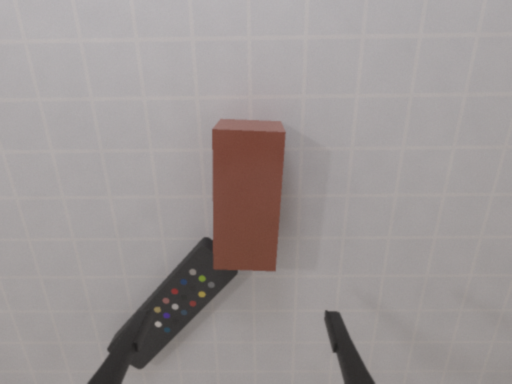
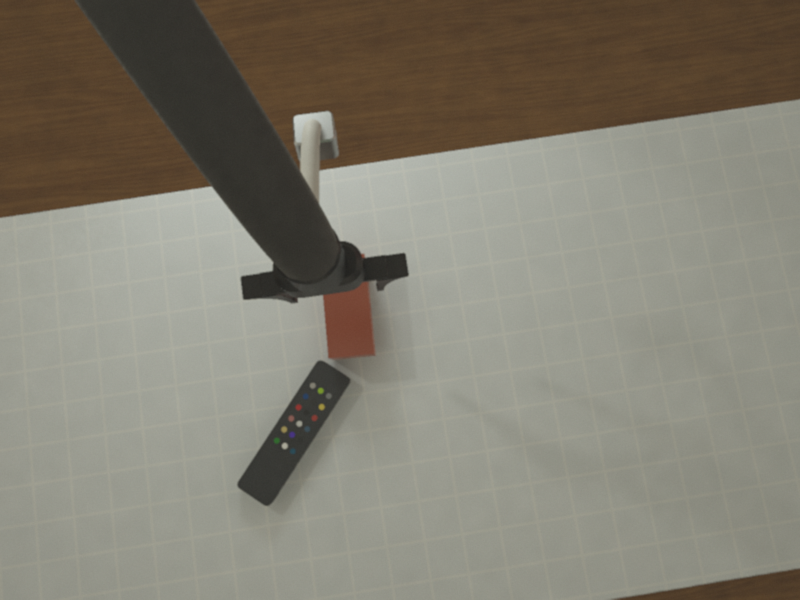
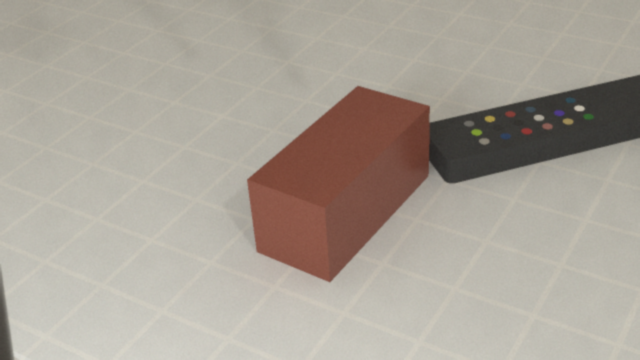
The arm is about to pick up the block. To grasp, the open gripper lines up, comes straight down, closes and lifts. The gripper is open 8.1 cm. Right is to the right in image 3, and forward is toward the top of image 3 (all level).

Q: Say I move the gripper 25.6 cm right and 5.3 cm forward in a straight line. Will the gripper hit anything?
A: No.
